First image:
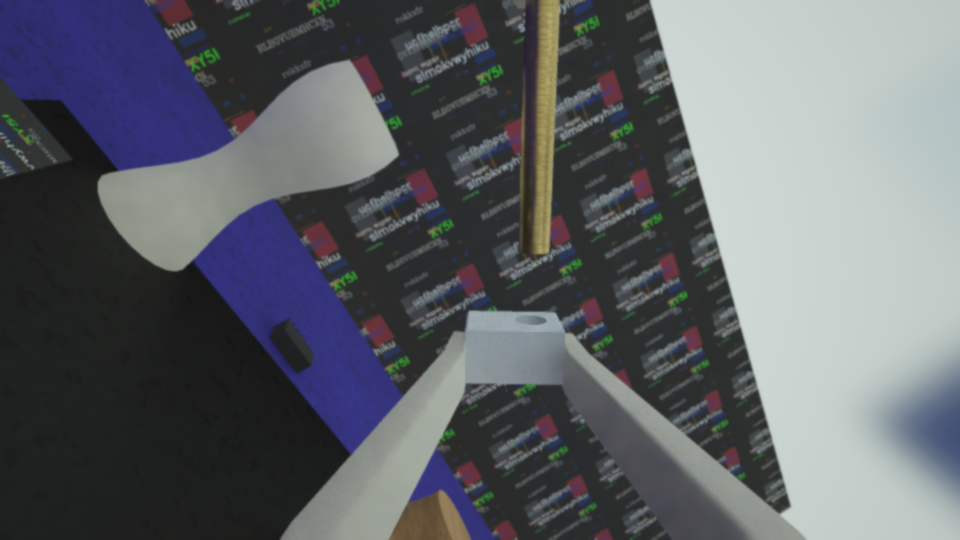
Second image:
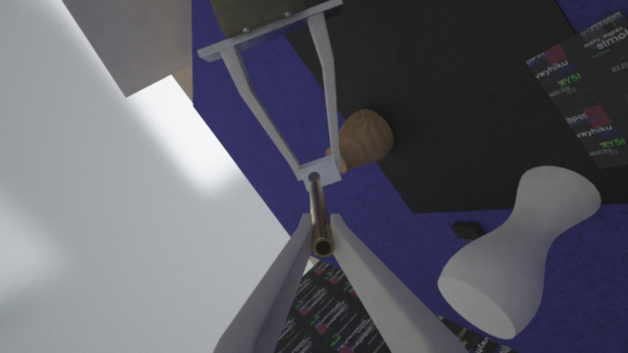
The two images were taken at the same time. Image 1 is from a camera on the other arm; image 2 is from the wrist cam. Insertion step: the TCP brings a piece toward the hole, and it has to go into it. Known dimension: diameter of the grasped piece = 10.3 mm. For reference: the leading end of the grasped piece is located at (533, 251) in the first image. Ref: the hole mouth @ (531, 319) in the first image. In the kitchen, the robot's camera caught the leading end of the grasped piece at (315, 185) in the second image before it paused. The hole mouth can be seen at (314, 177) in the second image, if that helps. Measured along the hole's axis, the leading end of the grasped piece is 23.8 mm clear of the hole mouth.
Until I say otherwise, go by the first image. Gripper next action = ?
It's lined up and straight, so guide it straight in.
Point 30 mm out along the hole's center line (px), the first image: (534, 232)
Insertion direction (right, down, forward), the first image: [-0.01, 0.98, 0.20]
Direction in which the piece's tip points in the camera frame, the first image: [-0.01, 0.98, 0.20]
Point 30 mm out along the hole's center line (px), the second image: (315, 187)
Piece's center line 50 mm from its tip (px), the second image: (318, 208)
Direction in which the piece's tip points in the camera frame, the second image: [-0.03, -0.25, 0.97]
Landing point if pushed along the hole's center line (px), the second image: (314, 177)
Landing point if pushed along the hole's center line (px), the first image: (531, 319)
